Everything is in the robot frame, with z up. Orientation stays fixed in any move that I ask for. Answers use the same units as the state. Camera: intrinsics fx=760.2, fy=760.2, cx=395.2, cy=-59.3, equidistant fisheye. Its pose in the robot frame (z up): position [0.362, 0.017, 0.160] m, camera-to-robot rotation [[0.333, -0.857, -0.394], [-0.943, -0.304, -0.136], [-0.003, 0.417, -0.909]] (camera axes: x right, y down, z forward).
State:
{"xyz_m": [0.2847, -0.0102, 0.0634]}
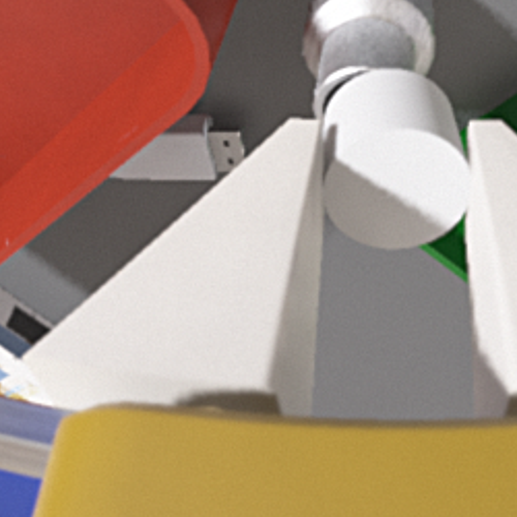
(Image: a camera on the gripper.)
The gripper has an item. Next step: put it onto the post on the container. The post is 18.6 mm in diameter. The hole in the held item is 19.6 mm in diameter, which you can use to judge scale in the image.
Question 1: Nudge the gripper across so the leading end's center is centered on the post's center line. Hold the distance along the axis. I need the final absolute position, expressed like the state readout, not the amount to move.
[0.2850, -0.0054, 0.0634]
